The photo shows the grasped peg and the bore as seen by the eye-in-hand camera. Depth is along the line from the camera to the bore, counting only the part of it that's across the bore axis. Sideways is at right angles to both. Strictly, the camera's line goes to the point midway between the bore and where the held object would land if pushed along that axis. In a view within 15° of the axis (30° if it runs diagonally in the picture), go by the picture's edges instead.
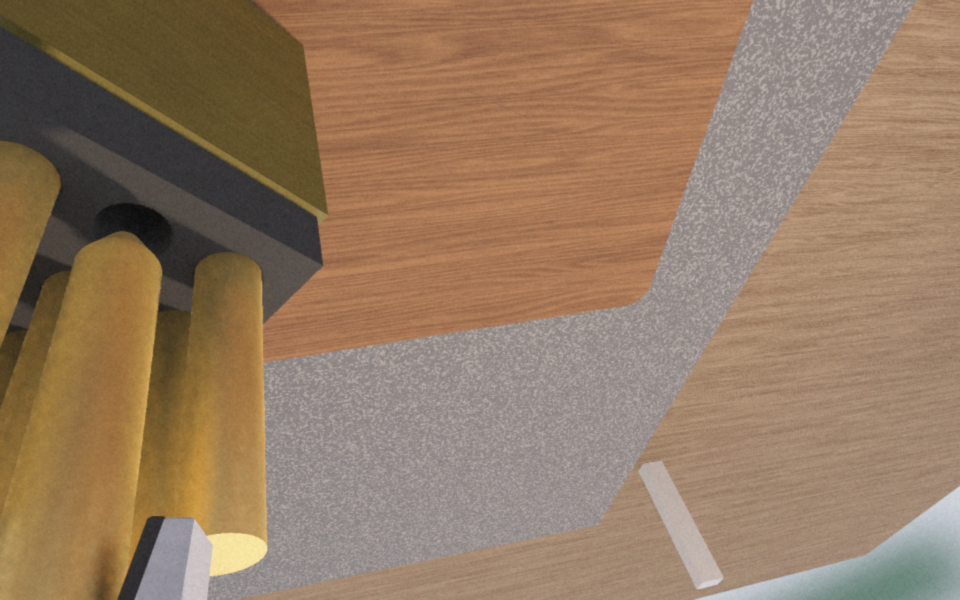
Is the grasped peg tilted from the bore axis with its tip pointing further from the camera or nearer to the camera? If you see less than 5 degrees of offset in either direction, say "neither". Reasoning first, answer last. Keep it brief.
Tip at (124, 242)
50 mm back along its center line: (87, 430)
If it were straight, that would be at (80, 437)
The difference has a component of 7.7 px nearer to the camera
At about 3.69 px/mm, that's 7.7 / 3.69 = 2.1 mm
Its rear end leans asin(2.1 / 50) = 2° that way, so its tip points further from the camera
Final answer: neither

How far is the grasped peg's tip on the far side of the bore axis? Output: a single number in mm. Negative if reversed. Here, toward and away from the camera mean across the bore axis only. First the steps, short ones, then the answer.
Tip at (124, 242), bore at (133, 233)
Gap along the axis ≈ 6.9 mm
Pushed straight in, it lands at (128, 223)
Its miss has a component of 8.5 px nearer to the camera
Scale that way ≈ 3.44 px/mm
Offset = 8.5 / 3.44 = 2.5 mm
Final answer: -2.5

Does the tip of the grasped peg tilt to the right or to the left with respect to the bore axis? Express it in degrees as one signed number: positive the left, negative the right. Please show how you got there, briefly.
Tip at (124, 242)
50 mm back along its center line: (87, 430)
If it were straight, that would be at (80, 437)
The difference has a component of 5.2 px to the right
At about 7.35 px/mm, that's 5.2 / 7.35 = 0.7 mm
Its rear end leans asin(0.7 / 50) = 1° that way, so its tip points to the left
Final answer: 1
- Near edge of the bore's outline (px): (139, 206)
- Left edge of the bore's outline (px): (92, 224)
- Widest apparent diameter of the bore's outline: 81 px
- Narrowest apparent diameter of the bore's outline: 54 px
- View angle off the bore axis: 39 degrees
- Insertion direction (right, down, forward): [-0.26, -0.69, 0.67]
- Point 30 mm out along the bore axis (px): (113, 328)
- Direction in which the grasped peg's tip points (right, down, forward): [-0.29, -0.66, 0.69]
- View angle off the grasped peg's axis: 38 degrees
